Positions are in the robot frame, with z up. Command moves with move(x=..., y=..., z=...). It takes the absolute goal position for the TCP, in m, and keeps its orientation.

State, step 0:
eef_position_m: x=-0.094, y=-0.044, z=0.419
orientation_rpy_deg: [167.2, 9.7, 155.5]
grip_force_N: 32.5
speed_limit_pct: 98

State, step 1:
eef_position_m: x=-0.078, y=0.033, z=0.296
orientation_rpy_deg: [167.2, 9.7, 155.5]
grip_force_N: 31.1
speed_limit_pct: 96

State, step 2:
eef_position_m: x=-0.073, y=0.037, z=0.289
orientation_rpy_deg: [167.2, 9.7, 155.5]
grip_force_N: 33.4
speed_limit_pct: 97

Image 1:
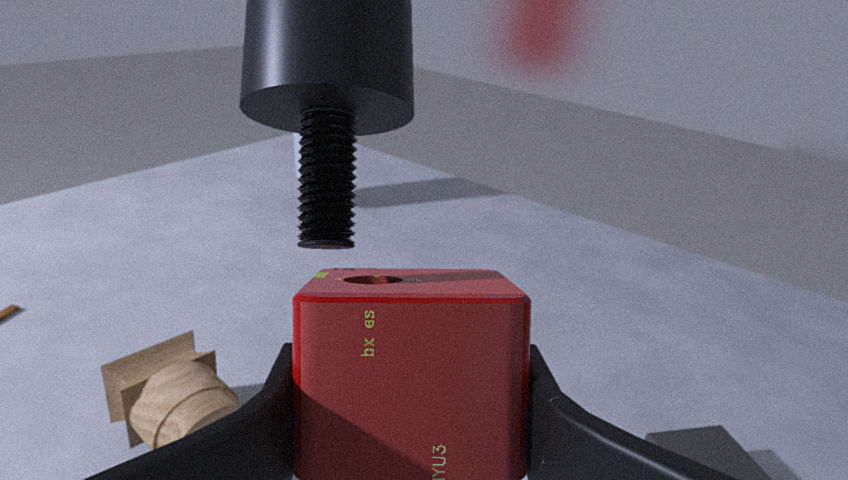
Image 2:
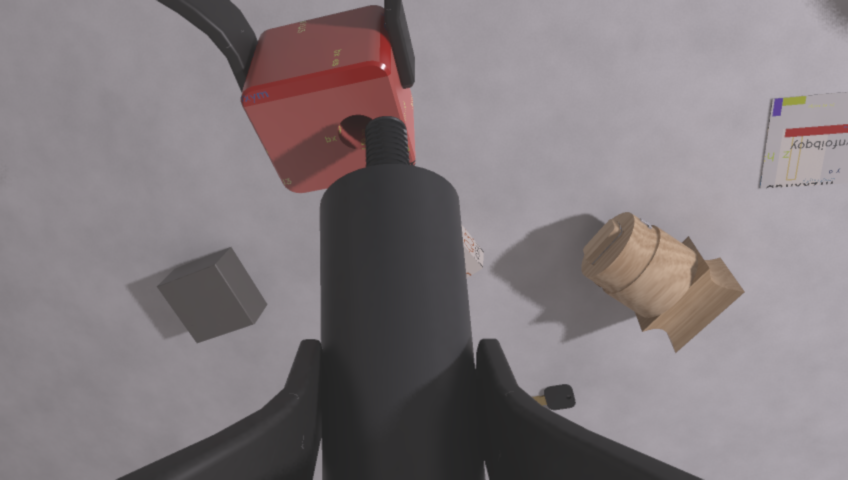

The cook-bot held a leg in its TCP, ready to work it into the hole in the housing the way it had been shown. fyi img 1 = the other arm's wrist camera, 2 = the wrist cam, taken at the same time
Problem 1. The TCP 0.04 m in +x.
move(x=-0.033, y=0.037, z=0.289)
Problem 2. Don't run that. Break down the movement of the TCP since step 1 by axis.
x=0.005, y=0.004, z=-0.007
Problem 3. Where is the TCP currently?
x=-0.073, y=0.037, z=0.289
